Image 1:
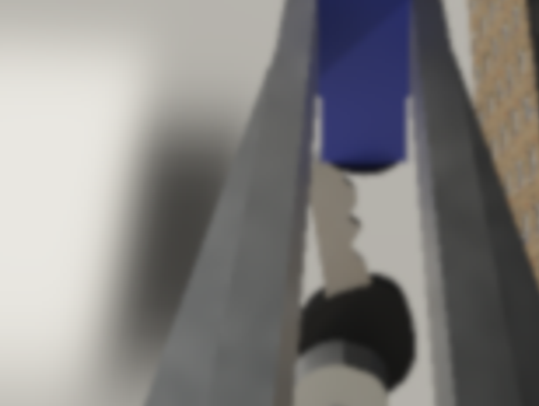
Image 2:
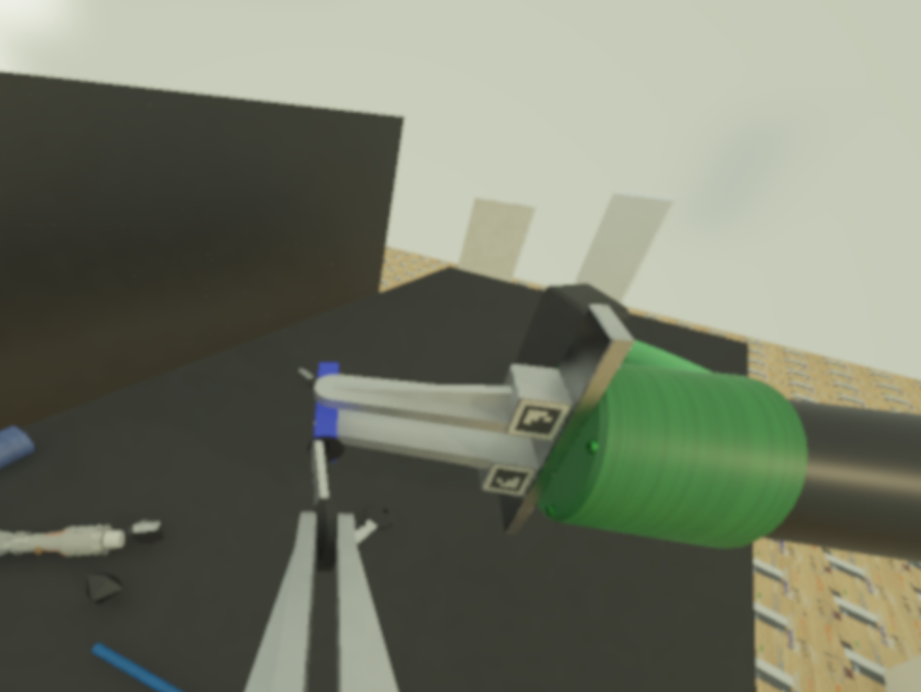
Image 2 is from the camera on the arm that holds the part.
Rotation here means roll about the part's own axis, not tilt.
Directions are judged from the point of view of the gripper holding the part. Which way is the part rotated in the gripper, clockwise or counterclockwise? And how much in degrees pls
13° clockwise
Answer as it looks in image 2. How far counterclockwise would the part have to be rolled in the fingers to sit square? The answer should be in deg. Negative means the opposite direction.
13
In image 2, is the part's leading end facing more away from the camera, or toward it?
Away
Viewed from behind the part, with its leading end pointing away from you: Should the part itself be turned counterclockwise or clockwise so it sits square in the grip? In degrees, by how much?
13° counterclockwise
